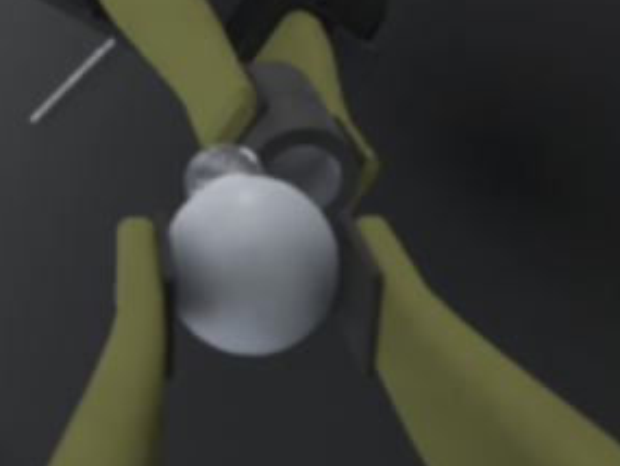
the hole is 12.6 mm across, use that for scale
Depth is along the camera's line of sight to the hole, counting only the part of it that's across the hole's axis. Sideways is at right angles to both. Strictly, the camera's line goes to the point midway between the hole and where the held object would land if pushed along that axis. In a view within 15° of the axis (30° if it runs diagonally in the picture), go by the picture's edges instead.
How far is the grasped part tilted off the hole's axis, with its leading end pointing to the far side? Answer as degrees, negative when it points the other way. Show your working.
Leading end at (224,179)
30 mm back along its center line: (256,282)
If it were straight, that would be at (261,298)
The difference has a component of 16.4 px to the near side
At about 7.1 px/mm, that's 16.4 / 7.1 = 2.3 mm
Its back end leans asin(2.3 / 30) = 4° that way, so its leading end points to the far side
=> 4

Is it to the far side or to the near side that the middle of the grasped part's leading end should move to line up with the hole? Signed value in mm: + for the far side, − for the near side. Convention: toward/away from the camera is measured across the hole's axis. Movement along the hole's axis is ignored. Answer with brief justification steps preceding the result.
Leading end at (224,179), hole at (301,181)
Gap along the axis ≈ 9.3 mm
Pushed straight in, it lands at (215,151)
Its miss has a component of 58.9 px to the near side
Scale that way ≈ 5.6 px/mm
Offset = 58.9 / 5.6 = 10.5 mm
=> 10.5

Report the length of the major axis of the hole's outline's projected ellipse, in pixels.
79 px

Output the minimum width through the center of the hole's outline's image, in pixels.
68 px

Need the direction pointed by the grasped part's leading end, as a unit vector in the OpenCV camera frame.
[-0.05, -0.29, 0.96]

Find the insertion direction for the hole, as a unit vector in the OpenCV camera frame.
[-0.08, -0.36, 0.93]

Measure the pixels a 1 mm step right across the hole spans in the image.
6.3
